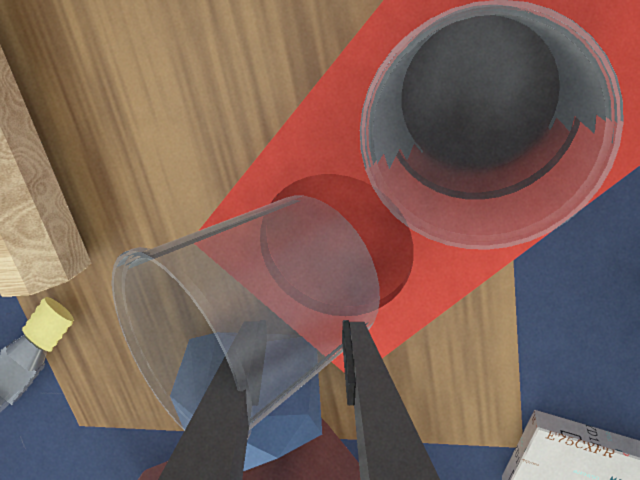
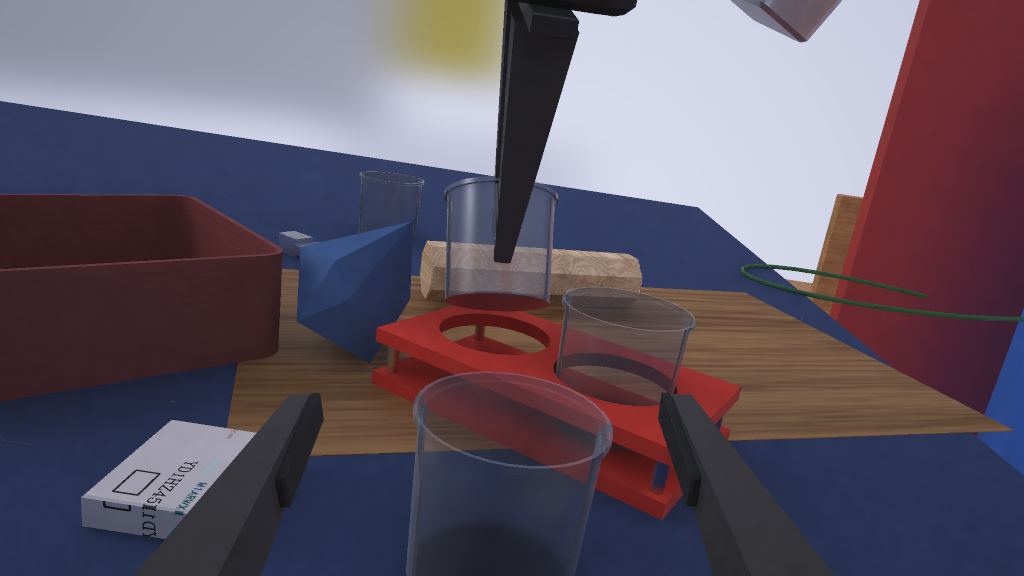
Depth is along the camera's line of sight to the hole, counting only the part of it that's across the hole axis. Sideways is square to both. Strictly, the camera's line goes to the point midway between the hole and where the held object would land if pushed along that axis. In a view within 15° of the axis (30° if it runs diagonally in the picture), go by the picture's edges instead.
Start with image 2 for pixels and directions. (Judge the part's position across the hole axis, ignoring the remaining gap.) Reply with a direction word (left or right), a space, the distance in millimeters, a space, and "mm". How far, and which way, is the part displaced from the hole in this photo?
left 1.0 mm
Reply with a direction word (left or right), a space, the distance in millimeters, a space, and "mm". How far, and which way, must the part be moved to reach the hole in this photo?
right 1.0 mm
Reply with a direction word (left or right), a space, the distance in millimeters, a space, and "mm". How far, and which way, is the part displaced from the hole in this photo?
left 1.0 mm
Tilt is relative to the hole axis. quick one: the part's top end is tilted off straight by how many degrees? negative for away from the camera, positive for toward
-27.4°
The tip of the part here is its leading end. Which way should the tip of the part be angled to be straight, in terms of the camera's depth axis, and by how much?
Away from the camera, 27.4°
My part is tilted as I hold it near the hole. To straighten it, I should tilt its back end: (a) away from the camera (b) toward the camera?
b
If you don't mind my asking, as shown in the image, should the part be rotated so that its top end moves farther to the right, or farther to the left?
Its top end should move 5.7° farther to the right.
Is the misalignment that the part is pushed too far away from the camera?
Yes
